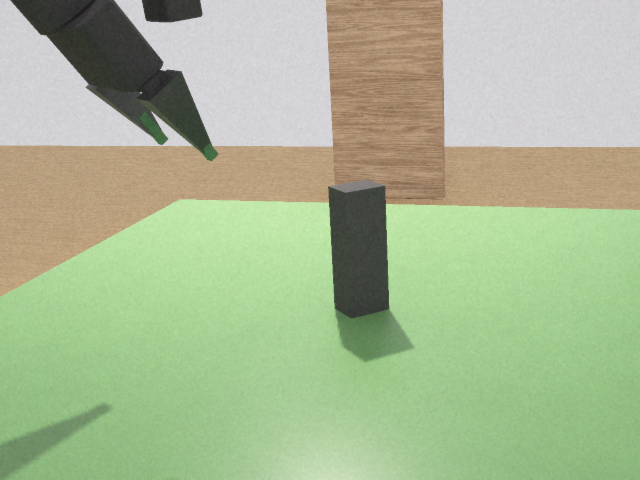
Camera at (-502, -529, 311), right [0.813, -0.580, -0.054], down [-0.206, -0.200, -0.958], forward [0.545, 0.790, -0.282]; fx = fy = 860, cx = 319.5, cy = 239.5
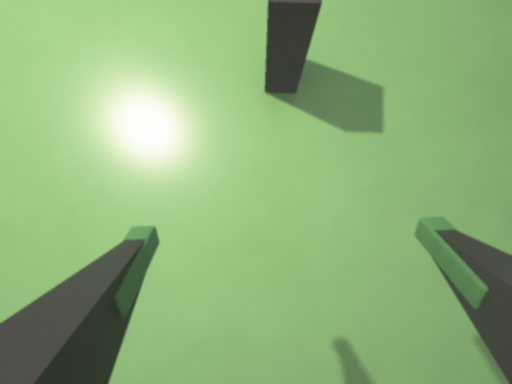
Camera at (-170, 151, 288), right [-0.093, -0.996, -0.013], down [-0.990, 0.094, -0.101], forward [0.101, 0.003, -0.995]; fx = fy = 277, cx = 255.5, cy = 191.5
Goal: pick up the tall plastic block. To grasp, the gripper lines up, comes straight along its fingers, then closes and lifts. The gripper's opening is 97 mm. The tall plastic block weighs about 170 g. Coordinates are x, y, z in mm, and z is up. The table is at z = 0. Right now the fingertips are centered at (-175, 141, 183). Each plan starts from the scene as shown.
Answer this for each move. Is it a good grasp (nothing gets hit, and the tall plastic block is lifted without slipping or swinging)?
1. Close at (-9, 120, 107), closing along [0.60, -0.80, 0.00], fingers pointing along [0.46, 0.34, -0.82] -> Yes
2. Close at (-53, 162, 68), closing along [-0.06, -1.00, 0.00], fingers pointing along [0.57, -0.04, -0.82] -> No
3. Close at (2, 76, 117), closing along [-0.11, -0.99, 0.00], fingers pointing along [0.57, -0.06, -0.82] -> No
